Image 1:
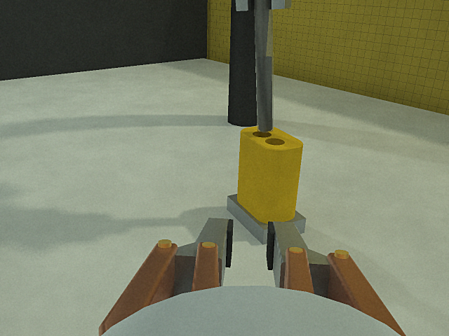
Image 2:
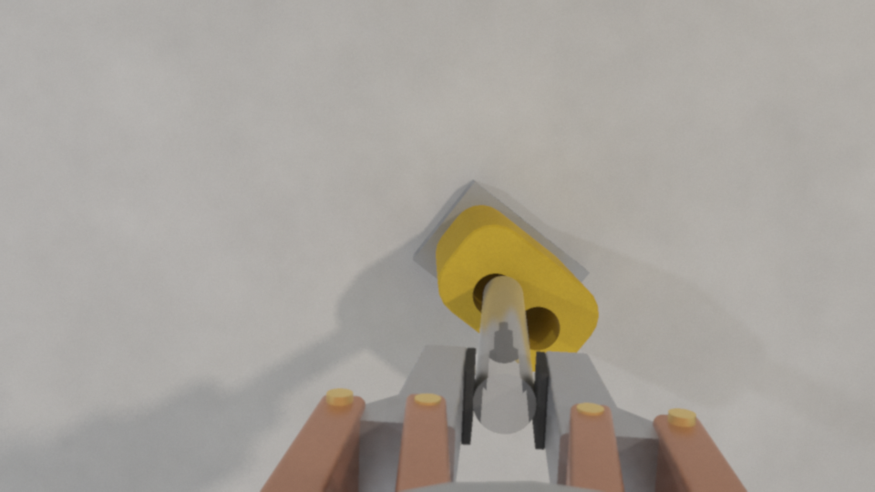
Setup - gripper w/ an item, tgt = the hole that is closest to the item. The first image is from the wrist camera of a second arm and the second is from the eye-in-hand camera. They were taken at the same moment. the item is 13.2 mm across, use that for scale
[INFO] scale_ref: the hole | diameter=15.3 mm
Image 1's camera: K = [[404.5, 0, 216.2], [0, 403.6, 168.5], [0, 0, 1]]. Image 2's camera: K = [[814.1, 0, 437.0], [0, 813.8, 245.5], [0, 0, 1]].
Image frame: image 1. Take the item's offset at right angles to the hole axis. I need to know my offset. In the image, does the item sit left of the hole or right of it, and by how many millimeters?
Right of it, 2.6 mm

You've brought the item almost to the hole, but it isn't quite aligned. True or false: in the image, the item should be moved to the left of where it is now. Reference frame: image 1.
True

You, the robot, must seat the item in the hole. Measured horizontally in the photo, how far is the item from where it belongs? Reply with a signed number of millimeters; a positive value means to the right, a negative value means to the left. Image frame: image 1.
+2.6 mm

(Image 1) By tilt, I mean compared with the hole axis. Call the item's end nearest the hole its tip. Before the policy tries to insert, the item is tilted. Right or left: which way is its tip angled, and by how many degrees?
Right, 5 degrees
